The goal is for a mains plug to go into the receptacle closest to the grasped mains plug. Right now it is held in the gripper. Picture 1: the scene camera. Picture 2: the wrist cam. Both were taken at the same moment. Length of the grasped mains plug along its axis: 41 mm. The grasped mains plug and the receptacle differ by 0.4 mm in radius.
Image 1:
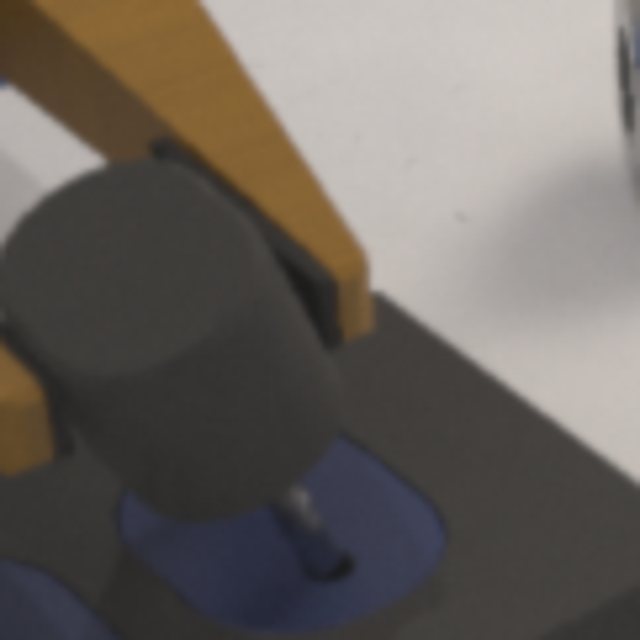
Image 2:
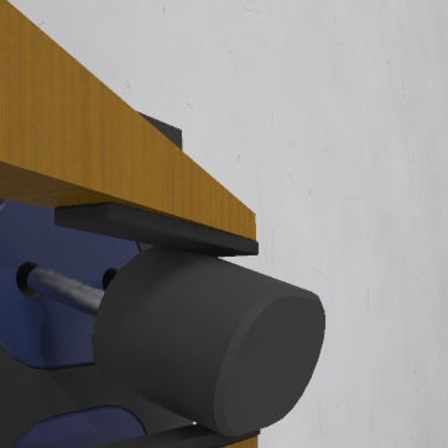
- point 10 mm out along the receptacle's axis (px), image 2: [122, 279]
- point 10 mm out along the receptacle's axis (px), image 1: [272, 450]
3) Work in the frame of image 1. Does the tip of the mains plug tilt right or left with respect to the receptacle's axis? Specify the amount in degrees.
right, 17°
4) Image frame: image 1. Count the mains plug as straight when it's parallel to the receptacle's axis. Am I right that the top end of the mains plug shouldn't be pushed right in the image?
No
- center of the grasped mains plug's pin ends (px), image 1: [276, 516]
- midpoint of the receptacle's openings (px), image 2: [75, 281]
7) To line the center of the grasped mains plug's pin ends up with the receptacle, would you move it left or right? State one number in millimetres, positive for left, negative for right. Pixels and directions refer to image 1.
-0.3
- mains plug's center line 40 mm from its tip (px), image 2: [273, 360]
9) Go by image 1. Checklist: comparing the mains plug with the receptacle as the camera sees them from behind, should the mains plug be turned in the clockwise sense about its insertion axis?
No
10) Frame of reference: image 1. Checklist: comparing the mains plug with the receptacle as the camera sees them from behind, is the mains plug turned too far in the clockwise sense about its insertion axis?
Yes
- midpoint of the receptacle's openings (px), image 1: [280, 523]
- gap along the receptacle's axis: 1.0 mm
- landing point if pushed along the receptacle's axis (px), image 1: [277, 523]
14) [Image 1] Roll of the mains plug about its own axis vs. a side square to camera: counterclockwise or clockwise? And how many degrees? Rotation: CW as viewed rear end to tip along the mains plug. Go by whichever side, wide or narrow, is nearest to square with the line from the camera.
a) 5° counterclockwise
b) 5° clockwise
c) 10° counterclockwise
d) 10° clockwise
c
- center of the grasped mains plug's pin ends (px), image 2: [79, 282]
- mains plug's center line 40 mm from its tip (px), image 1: [128, 272]
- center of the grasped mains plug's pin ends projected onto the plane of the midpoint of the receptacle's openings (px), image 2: [74, 282]
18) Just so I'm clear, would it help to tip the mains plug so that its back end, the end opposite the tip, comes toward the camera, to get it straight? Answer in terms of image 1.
No
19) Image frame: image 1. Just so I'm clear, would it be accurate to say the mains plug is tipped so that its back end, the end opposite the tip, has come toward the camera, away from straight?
Yes
